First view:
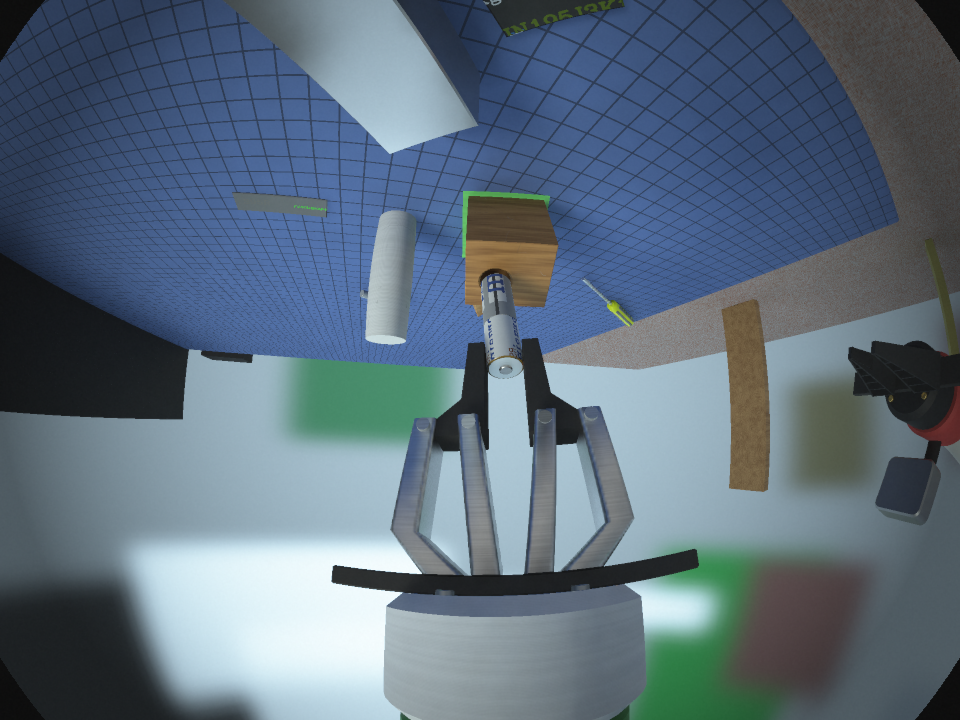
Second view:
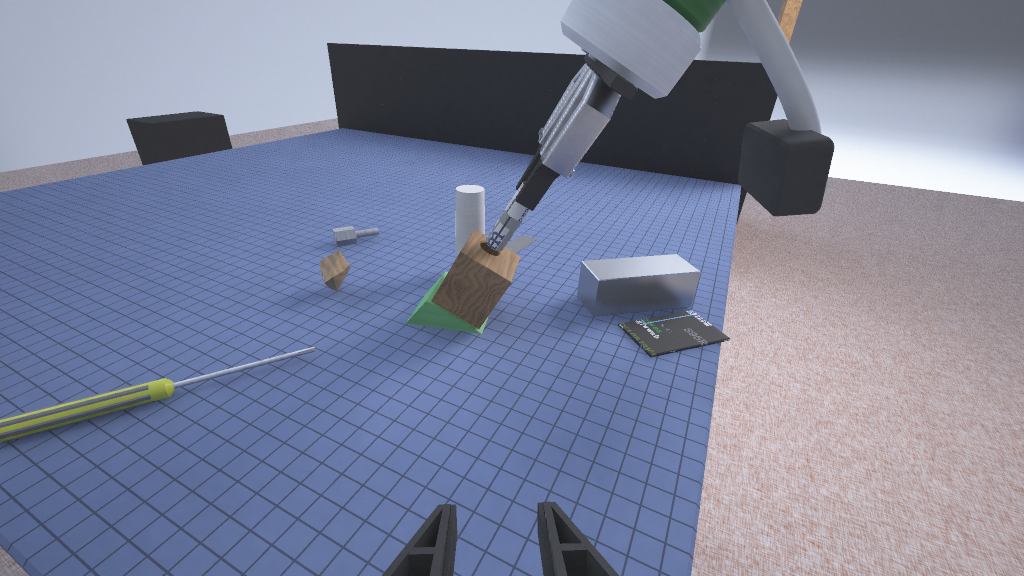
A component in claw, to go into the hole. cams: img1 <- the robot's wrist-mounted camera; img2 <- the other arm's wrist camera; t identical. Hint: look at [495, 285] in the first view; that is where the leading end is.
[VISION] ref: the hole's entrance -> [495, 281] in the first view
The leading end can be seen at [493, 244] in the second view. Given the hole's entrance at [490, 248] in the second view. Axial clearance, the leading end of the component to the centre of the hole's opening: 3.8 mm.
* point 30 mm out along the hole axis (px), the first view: [497, 326]
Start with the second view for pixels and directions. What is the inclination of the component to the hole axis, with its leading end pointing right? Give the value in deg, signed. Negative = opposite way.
-2
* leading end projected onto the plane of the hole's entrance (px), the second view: [491, 248]
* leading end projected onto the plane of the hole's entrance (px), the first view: [495, 280]
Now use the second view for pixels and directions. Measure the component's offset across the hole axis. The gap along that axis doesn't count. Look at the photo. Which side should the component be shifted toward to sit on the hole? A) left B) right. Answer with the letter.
A
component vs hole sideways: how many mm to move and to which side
1.0 mm, left
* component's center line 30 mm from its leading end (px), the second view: [516, 211]
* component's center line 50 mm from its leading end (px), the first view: [505, 368]
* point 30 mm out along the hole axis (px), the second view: [511, 214]
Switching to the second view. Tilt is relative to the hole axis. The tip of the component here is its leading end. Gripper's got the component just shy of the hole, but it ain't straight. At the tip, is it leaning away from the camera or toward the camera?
Away
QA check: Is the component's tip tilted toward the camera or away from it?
The tip is tilted 2° away from the camera.
